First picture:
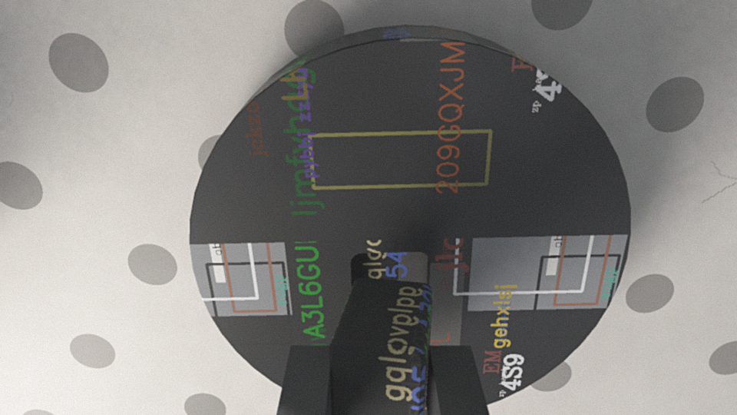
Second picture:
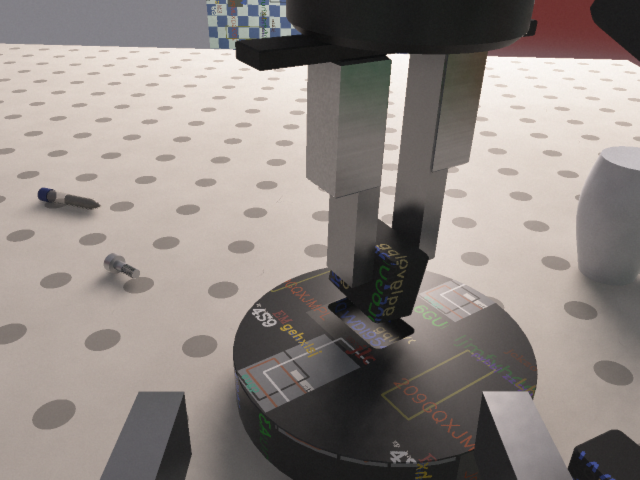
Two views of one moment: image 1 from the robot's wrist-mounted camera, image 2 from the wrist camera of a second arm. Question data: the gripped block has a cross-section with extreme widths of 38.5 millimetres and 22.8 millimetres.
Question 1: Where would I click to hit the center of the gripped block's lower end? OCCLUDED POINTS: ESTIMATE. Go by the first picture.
(391, 334)
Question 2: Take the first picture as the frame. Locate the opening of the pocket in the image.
(390, 307)
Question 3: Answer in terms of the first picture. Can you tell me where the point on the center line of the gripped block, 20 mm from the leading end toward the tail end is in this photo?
(381, 380)
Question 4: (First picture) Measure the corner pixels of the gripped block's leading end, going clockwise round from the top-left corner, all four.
(357, 277), (430, 284), (424, 388), (357, 379)
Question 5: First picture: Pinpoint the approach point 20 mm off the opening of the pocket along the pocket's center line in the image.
(393, 350)
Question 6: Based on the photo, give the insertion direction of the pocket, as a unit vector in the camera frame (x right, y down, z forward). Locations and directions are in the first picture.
[0.00, -0.44, 0.90]
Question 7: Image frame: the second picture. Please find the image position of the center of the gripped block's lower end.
(368, 297)
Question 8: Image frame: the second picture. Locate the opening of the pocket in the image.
(369, 318)
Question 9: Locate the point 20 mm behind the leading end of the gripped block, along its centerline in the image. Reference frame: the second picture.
(378, 259)
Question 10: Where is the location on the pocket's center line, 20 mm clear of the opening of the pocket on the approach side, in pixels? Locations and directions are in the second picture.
(372, 282)
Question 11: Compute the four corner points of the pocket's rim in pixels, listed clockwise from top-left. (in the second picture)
(324, 305), (363, 290), (418, 331), (376, 350)
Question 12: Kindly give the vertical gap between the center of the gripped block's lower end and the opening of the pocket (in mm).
10.8
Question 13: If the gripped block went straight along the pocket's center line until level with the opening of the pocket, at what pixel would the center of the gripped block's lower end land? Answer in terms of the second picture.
(367, 315)
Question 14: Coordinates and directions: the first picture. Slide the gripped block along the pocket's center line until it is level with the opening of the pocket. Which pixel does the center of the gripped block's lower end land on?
(390, 312)
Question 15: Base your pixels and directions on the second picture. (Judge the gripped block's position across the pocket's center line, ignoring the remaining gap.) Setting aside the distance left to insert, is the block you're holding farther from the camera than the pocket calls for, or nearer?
Farther
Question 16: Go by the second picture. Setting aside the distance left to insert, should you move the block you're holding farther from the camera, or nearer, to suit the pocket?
Nearer
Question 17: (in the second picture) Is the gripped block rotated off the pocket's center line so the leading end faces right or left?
Left
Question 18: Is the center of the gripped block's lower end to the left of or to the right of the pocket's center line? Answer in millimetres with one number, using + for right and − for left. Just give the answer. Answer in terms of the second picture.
-1.3
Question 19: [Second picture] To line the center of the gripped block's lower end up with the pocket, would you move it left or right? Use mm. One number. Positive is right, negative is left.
1.3
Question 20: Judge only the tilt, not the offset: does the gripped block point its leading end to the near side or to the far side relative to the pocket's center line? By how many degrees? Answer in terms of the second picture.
3 degrees to the near side
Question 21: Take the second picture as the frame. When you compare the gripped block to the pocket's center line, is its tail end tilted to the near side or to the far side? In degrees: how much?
3 degrees to the far side
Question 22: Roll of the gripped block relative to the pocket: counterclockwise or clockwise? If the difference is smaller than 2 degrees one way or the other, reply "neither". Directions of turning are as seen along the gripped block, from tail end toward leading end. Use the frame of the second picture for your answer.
neither
